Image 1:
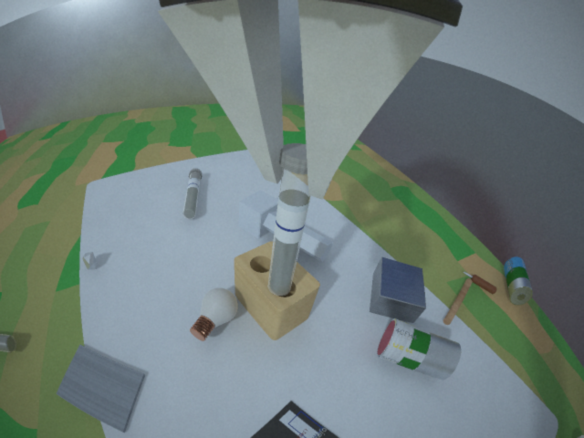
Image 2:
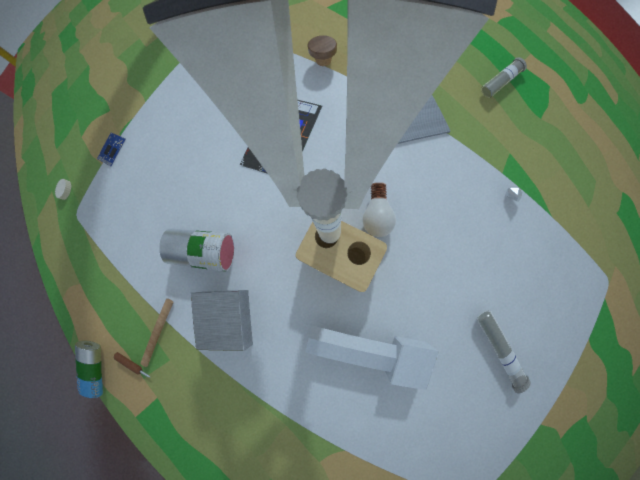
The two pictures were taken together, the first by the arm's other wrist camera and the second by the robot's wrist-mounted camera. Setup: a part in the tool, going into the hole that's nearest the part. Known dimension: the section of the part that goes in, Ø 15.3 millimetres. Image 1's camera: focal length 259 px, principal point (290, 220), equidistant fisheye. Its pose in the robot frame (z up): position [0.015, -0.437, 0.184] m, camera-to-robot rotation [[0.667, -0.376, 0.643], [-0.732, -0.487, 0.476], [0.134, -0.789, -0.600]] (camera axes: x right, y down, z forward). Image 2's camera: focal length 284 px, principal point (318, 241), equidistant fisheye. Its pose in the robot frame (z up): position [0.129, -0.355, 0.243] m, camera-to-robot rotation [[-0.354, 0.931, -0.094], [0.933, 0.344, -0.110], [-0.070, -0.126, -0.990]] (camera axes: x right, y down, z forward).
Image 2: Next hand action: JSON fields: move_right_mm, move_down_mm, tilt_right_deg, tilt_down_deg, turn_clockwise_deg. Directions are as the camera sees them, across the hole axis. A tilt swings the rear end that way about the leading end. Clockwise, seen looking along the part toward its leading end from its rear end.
{"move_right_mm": -2.5, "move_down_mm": 2.7, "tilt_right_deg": 0, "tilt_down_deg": 0, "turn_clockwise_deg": 0}
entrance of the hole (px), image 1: (283, 287)
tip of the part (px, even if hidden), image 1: (279, 287)
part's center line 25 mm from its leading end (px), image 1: (283, 262)
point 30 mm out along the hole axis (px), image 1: (289, 256)
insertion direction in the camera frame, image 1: [-0.13, 0.79, 0.60]
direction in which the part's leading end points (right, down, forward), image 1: [-0.13, 0.79, 0.60]
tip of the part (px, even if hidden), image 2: (329, 232)
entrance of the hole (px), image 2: (326, 236)
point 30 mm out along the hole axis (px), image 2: (324, 229)
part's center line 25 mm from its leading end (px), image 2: (328, 226)
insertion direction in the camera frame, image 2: [0.07, 0.13, 0.99]
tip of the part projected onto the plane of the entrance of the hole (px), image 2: (330, 232)
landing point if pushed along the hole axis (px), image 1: (278, 288)

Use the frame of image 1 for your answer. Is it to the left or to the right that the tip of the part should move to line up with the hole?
right

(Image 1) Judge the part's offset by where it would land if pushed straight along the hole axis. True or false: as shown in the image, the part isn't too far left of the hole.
False
